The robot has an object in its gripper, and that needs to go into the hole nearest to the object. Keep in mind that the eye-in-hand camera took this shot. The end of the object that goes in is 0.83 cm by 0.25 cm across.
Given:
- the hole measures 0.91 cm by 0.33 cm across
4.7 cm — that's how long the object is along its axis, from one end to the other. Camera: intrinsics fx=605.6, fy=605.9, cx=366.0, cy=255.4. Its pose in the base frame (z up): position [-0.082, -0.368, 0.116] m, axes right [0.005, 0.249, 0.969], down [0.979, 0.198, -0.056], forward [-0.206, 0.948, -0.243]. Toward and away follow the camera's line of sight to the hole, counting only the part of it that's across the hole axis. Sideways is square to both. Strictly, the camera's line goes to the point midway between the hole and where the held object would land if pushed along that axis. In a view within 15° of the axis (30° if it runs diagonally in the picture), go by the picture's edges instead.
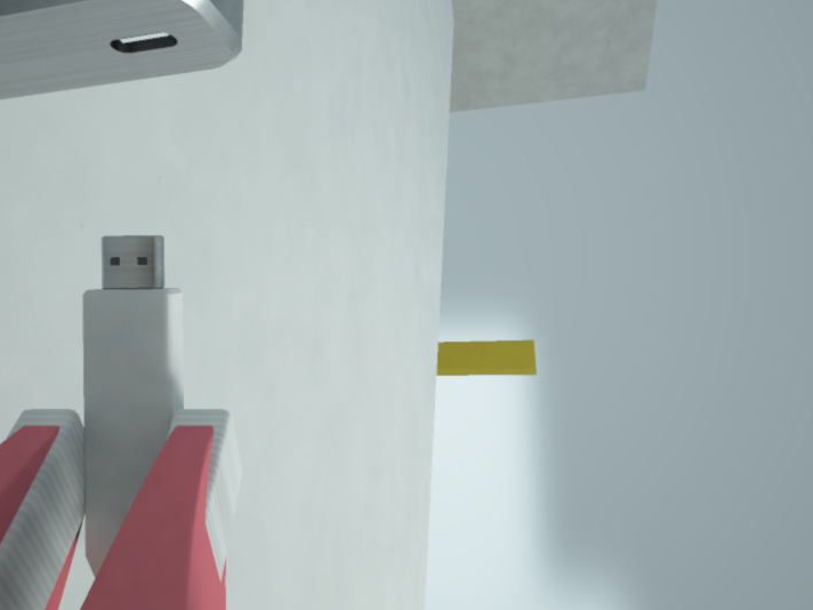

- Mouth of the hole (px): [143, 43]
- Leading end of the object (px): [132, 235]
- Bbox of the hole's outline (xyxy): [110, 32, 177, 53]
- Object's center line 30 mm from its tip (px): [135, 464]
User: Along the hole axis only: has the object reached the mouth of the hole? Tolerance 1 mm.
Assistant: No
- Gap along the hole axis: 23.1 mm
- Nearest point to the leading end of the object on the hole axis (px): [129, 219]
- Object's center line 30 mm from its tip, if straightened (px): [114, 476]
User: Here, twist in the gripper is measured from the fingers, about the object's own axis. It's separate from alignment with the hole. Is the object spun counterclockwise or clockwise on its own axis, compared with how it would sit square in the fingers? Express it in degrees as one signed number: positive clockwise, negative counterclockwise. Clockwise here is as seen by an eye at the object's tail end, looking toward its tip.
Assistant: -4
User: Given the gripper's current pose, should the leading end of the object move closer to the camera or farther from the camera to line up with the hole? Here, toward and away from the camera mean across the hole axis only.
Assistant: Closer
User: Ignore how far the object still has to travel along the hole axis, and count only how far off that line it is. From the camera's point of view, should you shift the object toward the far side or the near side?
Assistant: The near side
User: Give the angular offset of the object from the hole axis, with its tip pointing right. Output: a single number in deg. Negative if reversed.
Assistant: -5
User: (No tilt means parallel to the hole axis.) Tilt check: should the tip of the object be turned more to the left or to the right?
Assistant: right
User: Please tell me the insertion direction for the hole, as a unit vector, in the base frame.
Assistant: [-1.00, 0.00, 0.00]
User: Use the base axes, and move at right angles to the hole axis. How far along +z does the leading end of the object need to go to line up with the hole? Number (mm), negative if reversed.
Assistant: 4.5
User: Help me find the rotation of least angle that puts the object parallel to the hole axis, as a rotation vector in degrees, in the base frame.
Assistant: [0, -2, -11]
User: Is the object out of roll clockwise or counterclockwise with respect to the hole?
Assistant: Clockwise
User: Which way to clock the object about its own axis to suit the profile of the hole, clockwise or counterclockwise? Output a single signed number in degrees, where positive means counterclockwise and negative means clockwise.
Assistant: 10
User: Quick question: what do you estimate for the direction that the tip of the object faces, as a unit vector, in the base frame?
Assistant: [-0.98, -0.20, 0.04]
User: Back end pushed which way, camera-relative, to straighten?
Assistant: Toward the camera.
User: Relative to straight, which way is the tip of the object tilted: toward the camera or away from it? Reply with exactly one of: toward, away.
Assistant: toward
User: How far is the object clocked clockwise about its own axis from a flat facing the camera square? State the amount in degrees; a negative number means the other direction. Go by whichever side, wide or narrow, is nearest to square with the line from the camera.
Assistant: -25
